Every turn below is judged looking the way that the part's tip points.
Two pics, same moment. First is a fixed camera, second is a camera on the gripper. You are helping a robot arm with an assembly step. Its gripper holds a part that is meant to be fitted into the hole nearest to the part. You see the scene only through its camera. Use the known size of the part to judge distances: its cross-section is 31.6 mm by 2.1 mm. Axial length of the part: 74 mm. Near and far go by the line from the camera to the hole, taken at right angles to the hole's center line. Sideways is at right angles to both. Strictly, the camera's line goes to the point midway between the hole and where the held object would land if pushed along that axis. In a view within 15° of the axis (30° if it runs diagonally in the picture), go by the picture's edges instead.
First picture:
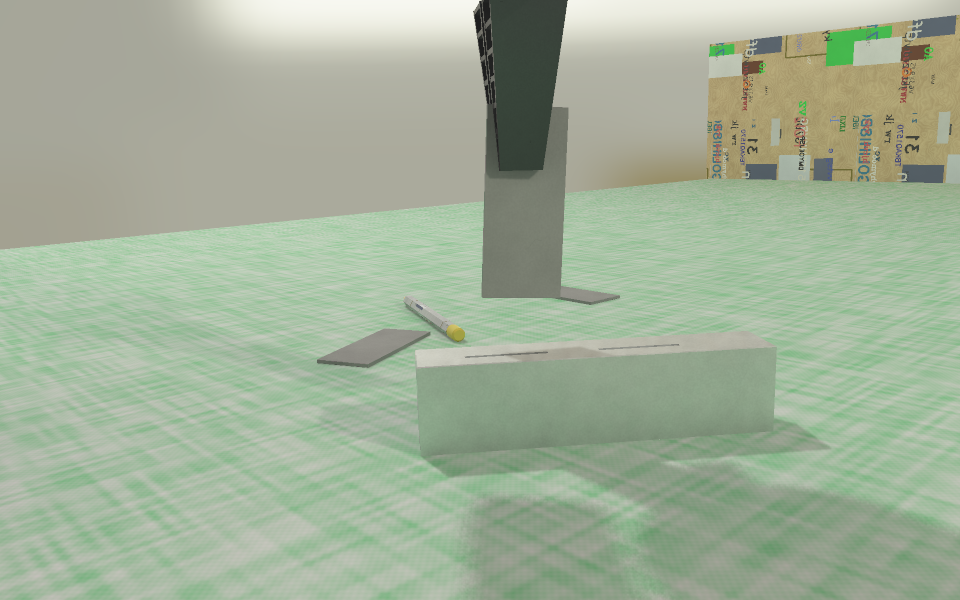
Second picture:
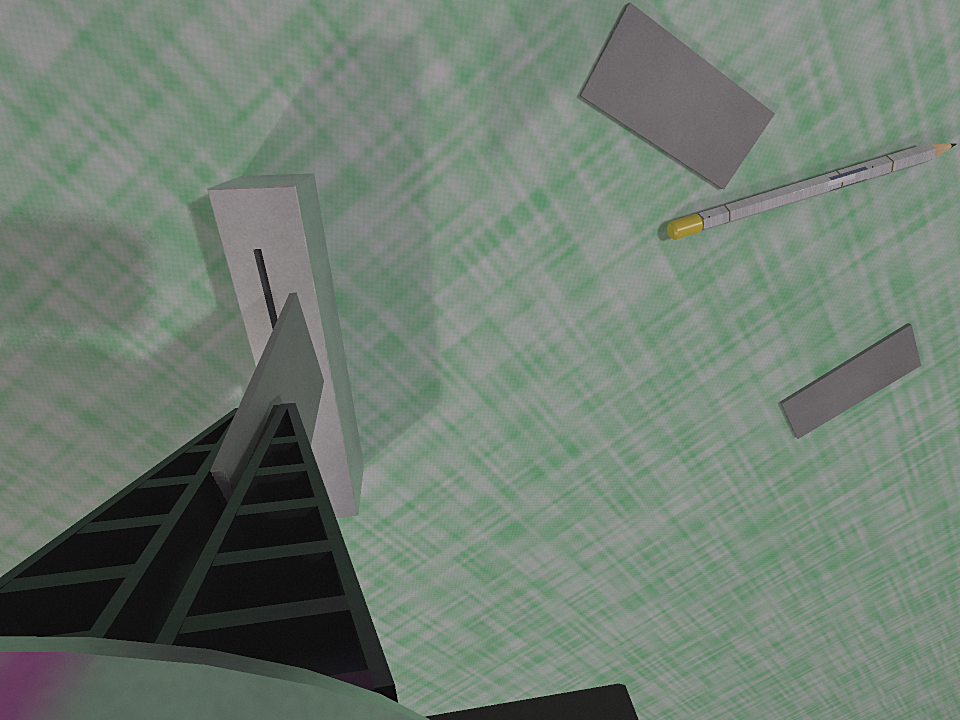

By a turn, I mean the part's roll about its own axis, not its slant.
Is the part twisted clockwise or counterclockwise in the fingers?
Counterclockwise
